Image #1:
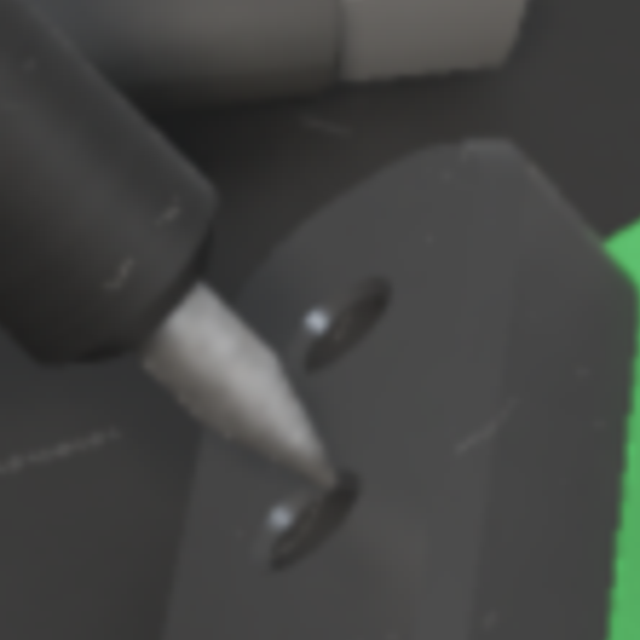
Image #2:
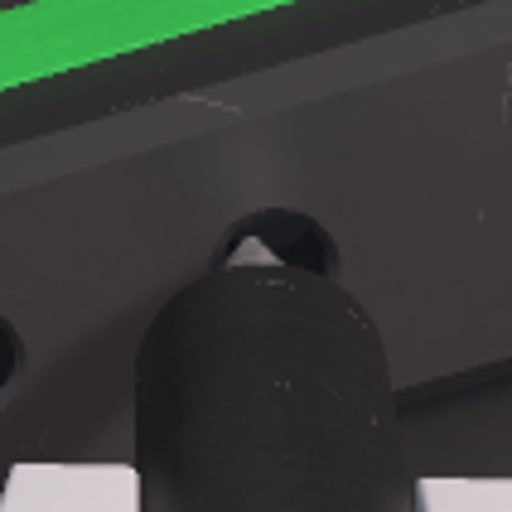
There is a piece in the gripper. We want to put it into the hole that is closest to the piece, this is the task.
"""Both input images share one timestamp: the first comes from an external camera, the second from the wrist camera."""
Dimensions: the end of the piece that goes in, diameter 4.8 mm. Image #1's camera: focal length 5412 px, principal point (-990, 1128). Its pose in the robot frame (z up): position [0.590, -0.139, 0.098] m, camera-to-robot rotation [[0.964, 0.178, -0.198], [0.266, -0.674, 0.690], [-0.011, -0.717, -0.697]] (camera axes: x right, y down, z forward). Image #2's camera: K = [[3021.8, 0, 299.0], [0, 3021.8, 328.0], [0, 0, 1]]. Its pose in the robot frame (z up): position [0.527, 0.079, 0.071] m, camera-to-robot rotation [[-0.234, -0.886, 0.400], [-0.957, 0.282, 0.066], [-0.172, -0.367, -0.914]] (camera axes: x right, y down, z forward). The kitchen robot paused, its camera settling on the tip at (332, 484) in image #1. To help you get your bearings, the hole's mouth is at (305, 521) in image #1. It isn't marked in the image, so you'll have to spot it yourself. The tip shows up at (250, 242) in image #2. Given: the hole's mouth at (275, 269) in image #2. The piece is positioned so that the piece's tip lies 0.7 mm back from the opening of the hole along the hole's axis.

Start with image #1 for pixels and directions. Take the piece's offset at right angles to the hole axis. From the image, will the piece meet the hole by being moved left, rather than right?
Yes

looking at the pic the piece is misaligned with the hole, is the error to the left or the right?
to the right

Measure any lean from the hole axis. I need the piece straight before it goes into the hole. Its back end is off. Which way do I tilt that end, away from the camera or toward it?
Toward the camera.

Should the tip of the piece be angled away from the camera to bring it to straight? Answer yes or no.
yes
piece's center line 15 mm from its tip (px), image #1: (136, 288)
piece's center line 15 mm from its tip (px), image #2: (260, 368)
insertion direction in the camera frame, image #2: [-0.05, -0.39, 0.92]
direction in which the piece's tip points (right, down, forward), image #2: [-0.05, -0.43, 0.90]
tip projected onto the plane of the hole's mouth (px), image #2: (249, 237)
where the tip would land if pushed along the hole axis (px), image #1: (340, 492)
